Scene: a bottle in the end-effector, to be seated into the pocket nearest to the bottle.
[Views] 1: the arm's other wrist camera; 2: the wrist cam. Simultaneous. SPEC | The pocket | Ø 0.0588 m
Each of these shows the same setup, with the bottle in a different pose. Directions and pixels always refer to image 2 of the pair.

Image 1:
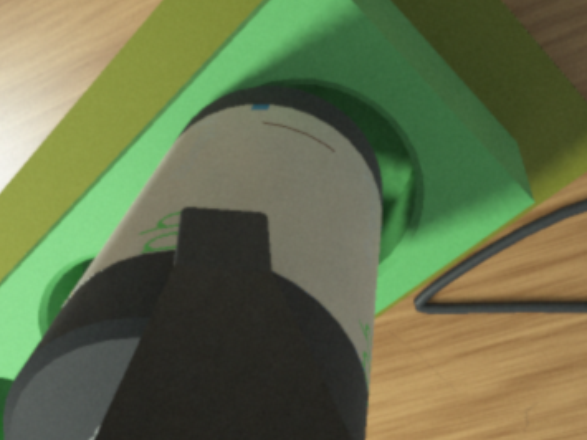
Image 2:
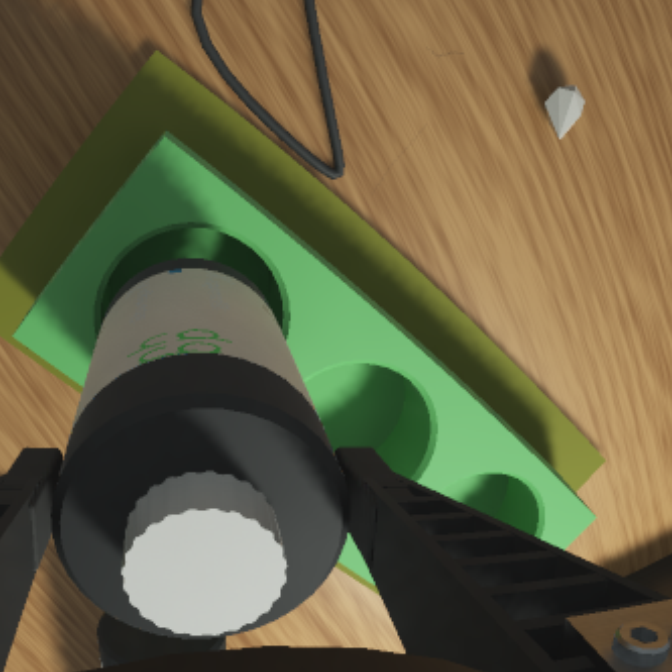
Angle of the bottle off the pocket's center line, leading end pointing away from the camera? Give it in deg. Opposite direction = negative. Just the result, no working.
0
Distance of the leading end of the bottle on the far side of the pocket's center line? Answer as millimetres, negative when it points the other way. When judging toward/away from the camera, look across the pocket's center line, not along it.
7
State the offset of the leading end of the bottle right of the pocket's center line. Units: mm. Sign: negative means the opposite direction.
-2
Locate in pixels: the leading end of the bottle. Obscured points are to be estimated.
[189, 342]
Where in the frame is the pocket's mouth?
[192, 319]
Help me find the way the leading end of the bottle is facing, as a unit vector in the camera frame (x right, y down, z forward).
[-0.01, -0.36, 0.93]

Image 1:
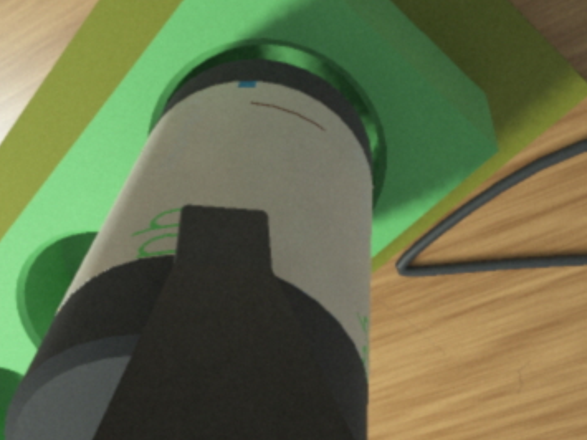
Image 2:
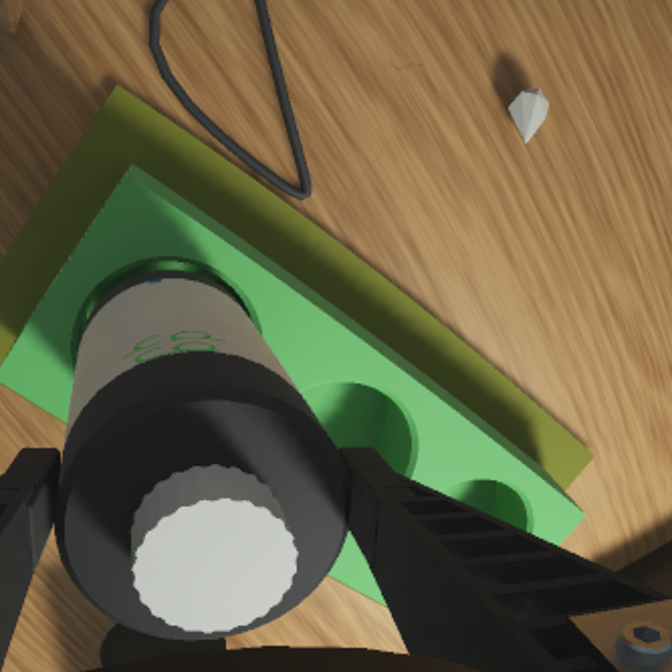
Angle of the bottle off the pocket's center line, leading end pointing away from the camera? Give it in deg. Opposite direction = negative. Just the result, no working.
2
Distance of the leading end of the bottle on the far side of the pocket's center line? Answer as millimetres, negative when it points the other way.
0
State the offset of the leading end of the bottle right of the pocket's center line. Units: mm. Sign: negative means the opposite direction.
0
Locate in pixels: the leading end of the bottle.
[167, 354]
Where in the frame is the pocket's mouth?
[167, 351]
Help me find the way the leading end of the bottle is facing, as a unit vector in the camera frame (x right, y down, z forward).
[-0.08, -0.31, 0.95]
